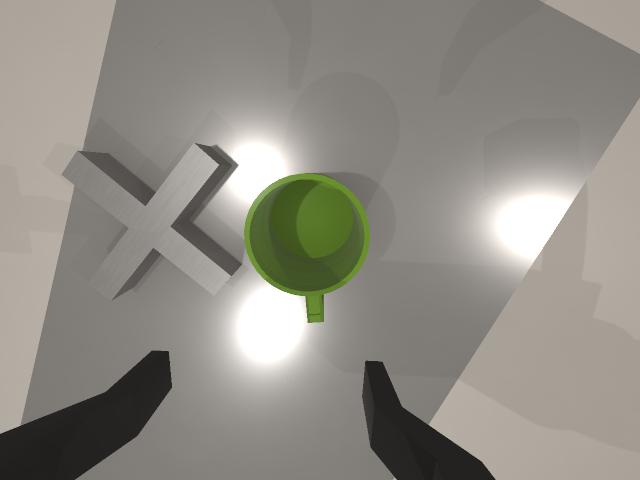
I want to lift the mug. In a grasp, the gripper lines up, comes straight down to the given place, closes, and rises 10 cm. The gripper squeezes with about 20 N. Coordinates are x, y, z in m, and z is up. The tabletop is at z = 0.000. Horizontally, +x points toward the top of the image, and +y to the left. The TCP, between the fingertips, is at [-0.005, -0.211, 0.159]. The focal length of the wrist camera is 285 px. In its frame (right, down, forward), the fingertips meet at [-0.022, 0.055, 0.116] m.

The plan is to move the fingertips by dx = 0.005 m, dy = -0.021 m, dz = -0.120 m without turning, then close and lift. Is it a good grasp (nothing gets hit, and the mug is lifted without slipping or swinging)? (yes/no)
no
